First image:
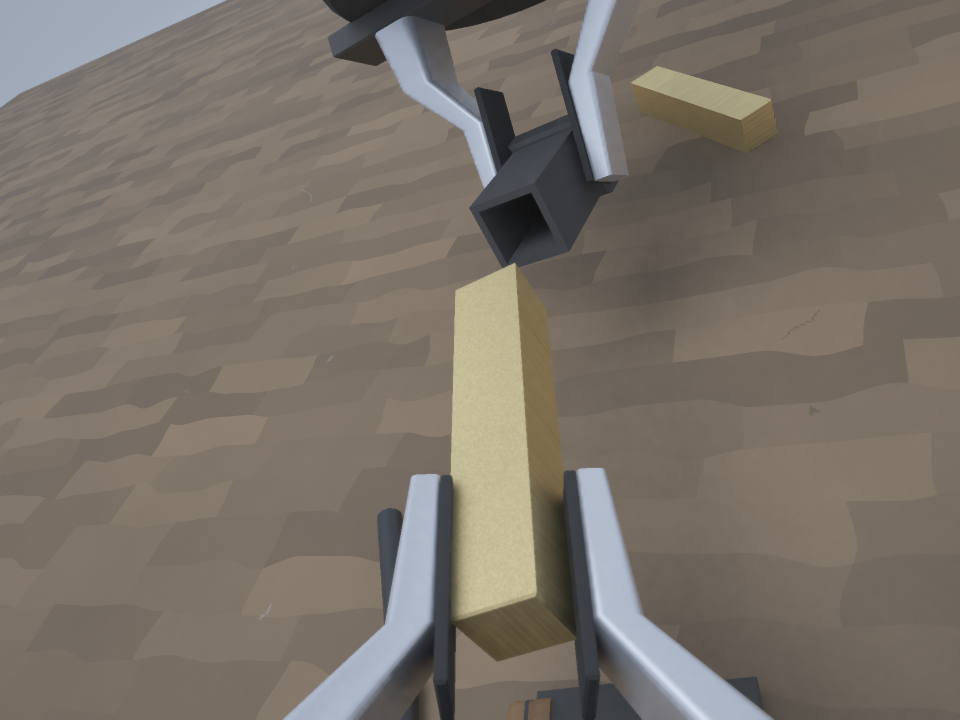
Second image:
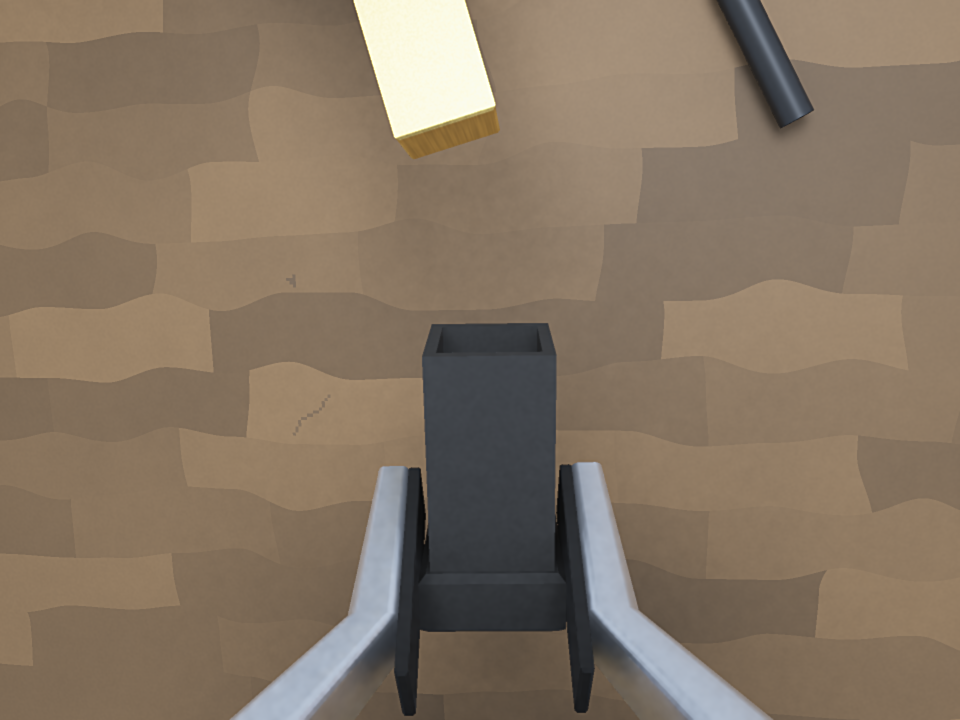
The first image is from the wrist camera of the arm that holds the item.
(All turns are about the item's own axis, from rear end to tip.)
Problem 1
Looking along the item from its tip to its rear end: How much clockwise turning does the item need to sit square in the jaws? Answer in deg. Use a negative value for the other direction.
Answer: -27
